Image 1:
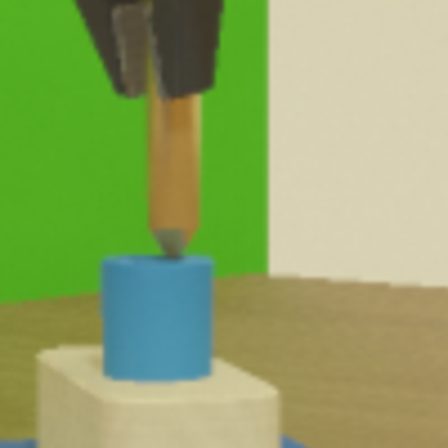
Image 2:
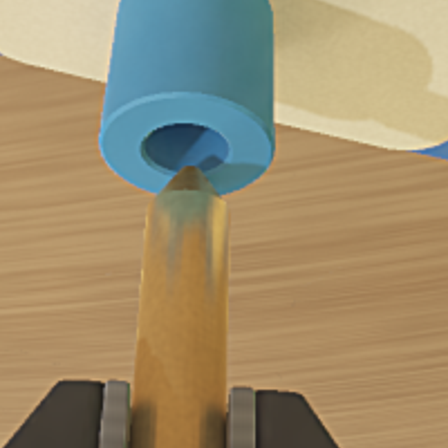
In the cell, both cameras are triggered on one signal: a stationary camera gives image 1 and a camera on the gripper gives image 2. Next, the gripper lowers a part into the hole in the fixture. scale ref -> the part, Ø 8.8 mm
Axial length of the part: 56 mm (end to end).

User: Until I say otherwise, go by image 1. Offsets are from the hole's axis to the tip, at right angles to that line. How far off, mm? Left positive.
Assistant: -3 mm
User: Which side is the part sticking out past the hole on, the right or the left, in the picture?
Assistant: right
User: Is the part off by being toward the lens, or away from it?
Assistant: Away from the lens, 2 mm.
